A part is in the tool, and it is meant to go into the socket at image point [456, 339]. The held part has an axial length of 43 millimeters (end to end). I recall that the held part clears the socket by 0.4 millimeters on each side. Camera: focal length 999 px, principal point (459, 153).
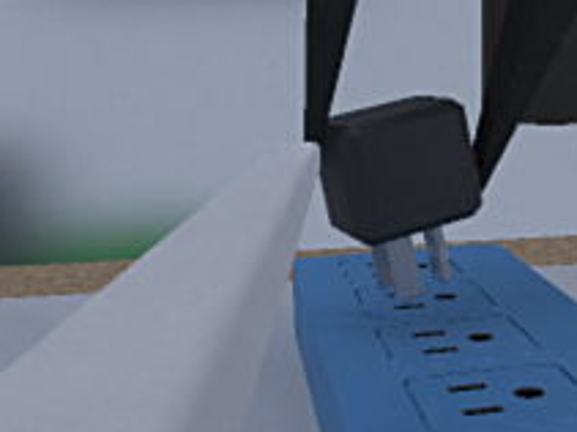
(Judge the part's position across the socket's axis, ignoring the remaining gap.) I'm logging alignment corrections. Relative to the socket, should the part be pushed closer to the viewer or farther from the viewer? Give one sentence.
It should be pushed closer to the viewer.

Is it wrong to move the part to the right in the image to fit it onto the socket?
No

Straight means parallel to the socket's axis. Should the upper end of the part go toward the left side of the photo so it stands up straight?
No

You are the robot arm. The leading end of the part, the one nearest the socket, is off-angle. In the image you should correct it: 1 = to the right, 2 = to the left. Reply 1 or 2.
2

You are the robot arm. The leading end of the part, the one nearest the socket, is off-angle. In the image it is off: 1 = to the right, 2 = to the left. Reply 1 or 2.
1
